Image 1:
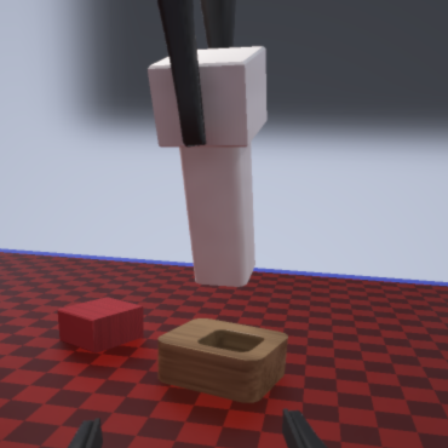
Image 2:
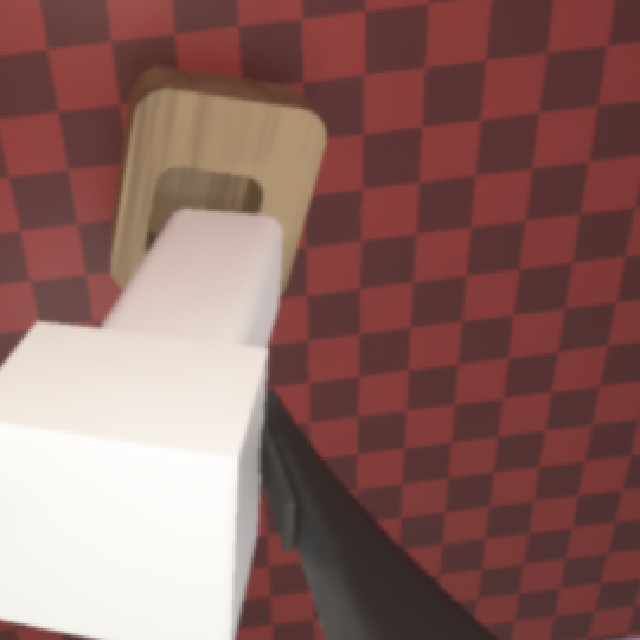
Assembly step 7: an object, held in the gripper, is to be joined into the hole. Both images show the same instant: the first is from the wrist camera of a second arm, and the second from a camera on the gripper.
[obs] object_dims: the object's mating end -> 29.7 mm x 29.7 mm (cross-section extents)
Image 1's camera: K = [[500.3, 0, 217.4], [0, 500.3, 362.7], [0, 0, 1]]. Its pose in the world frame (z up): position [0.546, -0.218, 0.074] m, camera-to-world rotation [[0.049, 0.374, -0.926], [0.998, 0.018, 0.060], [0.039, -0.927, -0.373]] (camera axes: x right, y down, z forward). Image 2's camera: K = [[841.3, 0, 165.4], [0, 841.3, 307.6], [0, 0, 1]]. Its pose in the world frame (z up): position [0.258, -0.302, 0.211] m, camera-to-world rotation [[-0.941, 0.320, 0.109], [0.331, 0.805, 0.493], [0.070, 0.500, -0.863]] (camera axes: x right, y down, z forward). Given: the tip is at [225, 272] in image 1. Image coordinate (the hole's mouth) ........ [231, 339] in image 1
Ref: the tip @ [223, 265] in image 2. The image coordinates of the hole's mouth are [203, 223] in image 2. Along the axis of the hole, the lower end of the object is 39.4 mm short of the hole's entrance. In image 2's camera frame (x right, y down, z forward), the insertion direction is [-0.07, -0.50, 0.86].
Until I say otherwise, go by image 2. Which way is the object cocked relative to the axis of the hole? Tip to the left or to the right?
right
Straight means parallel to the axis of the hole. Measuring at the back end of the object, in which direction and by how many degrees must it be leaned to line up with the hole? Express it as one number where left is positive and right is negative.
-16.9°
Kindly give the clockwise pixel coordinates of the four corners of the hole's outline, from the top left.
[159, 165], [267, 180], [244, 276], [142, 264]
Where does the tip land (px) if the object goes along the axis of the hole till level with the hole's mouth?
[207, 205]
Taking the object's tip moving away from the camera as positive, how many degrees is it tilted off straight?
6.6°
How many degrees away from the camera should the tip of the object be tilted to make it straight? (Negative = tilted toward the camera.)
-6.6°
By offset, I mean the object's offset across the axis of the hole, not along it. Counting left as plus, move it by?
2 mm
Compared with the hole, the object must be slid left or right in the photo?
Left
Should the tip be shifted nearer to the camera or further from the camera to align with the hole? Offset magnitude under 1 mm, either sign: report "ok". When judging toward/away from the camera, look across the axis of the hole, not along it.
further
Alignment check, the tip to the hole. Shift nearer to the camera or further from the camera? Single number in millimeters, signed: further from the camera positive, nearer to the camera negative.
5
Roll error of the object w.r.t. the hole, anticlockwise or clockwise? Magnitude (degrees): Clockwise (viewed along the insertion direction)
anticlockwise, 10.4°
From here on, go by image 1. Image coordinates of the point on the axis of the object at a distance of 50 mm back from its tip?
[218, 183]
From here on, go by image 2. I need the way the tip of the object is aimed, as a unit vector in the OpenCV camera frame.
[0.24, -0.46, 0.85]
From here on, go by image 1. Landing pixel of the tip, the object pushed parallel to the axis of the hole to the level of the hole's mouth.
[222, 338]
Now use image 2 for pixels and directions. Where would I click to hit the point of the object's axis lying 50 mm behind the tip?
[180, 364]
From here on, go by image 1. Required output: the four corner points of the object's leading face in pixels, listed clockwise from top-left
[208, 258], [257, 261], [245, 287], [192, 283]
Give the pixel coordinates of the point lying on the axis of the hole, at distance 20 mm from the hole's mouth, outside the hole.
[233, 307]
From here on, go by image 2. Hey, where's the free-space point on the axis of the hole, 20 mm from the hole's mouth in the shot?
[211, 252]
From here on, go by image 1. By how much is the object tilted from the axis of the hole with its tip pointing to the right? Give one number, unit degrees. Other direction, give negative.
6.1
